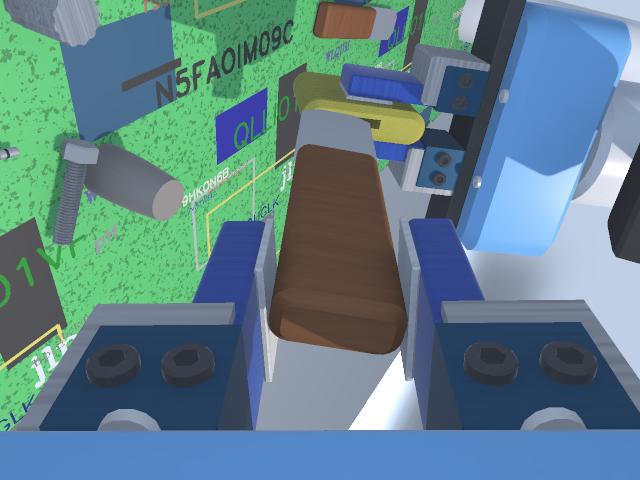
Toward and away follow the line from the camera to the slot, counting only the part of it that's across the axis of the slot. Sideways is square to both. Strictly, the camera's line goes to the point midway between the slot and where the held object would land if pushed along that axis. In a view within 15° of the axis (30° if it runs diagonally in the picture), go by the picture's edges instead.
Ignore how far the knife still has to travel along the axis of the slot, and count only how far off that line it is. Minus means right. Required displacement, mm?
-3 mm

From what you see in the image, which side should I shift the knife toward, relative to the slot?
The right

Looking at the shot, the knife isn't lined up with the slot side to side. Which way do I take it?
Right

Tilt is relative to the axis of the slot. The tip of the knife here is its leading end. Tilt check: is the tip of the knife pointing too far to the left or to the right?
right

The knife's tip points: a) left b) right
b

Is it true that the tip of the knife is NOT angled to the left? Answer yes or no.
yes

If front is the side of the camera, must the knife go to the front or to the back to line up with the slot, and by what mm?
To the back, 7 mm.

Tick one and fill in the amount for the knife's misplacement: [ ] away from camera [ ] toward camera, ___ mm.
Toward camera, 7 mm

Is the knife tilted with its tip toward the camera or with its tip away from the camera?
It's tilted 5° with its tip away from the camera.

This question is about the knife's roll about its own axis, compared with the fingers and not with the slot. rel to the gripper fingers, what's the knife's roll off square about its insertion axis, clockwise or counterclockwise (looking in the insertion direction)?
clockwise

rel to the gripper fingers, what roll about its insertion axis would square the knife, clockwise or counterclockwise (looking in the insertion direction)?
counterclockwise

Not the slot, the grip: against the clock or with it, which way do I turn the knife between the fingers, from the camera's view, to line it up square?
against
